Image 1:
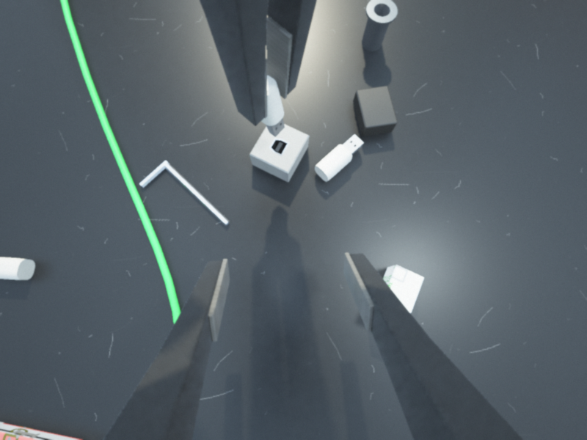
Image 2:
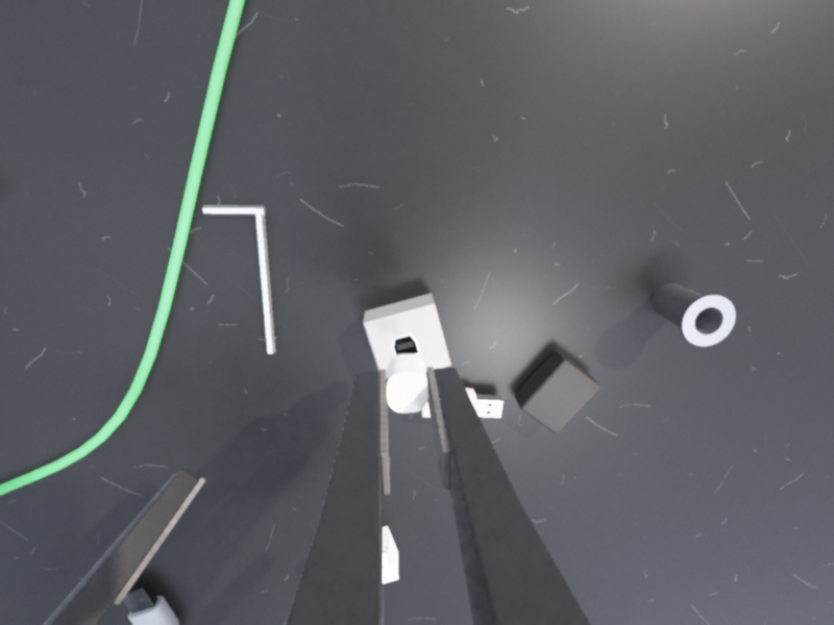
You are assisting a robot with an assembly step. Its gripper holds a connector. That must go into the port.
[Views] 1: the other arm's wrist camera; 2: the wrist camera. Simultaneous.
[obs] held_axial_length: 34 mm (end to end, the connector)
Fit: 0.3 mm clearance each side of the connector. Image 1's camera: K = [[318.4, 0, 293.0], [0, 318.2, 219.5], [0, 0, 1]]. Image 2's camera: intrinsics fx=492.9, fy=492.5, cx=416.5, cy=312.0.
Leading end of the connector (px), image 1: (275, 129)
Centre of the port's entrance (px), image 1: (278, 146)
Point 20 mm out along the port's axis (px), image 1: (277, 129)
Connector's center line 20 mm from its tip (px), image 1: (268, 105)
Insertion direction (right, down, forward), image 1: [-0.01, 0.24, 0.97]
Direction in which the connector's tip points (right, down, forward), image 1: [0.13, 0.33, 0.94]
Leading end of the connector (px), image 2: (406, 363)
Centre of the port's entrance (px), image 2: (405, 346)
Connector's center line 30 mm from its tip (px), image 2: (407, 388)
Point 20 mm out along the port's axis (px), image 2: (406, 368)
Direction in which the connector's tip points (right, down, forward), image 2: [-0.03, -0.15, 0.99]
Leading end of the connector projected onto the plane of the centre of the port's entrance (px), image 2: (404, 343)
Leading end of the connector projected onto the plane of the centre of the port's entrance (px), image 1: (276, 145)
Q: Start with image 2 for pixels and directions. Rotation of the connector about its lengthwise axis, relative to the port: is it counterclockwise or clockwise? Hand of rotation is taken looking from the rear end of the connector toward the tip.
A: Clockwise
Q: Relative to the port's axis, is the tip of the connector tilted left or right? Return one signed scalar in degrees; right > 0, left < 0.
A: 0
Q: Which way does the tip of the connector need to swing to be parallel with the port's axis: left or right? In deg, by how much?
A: 0 degrees
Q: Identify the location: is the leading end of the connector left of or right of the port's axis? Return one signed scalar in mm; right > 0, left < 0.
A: -0.1
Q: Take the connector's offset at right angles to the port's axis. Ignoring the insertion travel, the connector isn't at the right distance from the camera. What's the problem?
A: It's too close to the camera.
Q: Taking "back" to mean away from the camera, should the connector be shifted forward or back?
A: back
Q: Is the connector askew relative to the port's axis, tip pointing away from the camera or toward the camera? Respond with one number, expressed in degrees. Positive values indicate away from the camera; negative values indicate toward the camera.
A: 9
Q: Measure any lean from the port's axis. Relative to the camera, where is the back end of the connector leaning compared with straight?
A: Toward the camera
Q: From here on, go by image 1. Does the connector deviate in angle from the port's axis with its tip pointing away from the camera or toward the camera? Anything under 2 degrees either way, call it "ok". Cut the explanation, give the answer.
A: Toward
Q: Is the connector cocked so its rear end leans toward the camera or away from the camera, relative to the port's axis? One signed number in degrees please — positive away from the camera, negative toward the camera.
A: 6
